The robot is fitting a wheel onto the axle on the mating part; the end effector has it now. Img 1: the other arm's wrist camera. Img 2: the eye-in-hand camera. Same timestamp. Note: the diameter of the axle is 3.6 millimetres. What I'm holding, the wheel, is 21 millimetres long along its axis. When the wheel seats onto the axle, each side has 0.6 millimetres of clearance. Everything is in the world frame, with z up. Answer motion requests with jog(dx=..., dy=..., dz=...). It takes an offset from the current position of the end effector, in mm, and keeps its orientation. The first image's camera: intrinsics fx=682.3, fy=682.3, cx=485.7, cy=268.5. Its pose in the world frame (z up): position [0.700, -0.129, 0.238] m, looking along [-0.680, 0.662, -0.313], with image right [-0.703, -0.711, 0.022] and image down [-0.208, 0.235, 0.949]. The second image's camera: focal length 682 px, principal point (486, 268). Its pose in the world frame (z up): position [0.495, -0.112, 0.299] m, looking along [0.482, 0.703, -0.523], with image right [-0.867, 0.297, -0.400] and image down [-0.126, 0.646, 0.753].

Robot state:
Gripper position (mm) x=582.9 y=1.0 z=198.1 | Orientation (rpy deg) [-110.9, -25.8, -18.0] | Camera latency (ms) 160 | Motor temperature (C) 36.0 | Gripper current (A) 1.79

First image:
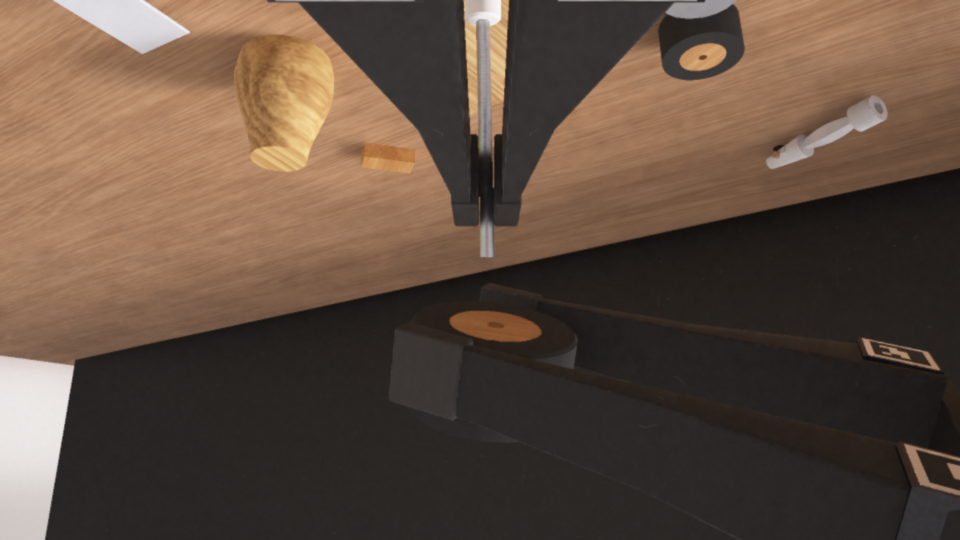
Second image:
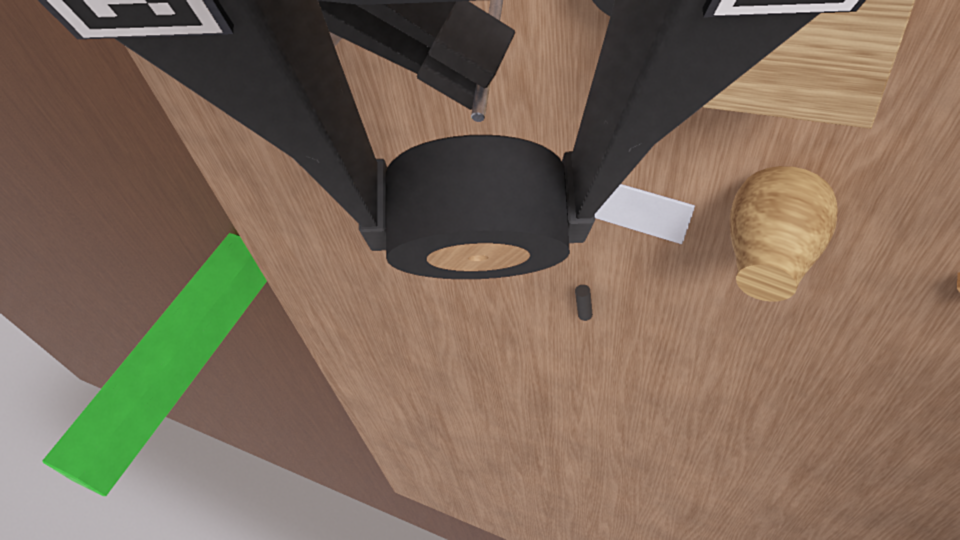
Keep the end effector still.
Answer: jog(dx=0.0, dy=0.0, dz=0.0)
